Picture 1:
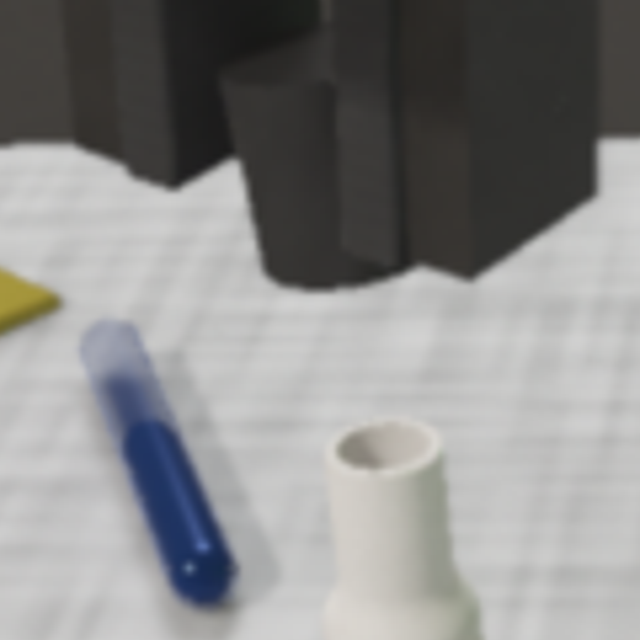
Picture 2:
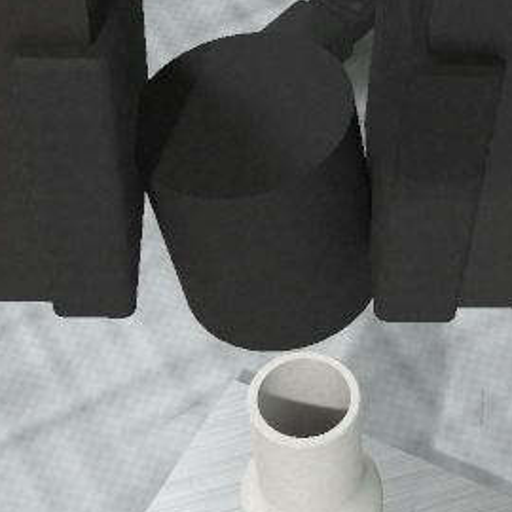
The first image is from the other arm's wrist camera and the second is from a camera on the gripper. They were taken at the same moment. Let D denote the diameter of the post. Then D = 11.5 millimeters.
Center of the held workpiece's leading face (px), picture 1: (356, 254)
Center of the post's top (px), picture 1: (383, 446)
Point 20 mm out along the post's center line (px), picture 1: (363, 261)
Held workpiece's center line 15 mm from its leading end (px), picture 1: (326, 105)
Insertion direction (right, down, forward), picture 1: [0.05, 0.89, 0.46]
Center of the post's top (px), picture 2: (303, 397)
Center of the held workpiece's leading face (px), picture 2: (283, 270)
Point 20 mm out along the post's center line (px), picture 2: (294, 275)
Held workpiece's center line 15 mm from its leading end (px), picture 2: (252, 156)
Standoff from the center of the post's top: 20 mm
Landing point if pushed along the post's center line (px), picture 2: (294, 394)
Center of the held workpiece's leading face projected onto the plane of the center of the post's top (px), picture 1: (377, 442)
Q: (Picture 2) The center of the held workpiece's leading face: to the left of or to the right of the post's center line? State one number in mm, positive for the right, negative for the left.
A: -1
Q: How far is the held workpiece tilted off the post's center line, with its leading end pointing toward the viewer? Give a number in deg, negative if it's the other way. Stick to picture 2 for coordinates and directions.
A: 0.8
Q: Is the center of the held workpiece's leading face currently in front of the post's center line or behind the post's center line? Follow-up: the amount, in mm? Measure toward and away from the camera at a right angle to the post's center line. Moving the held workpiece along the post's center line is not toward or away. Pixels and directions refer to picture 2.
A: 0 mm
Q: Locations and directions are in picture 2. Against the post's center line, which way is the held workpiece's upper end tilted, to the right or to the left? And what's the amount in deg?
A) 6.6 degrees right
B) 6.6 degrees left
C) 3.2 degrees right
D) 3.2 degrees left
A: B
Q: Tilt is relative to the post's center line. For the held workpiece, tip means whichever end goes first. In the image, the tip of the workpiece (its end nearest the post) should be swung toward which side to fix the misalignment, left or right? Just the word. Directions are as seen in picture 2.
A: left
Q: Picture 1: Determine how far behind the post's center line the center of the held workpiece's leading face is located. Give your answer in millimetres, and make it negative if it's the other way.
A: 1
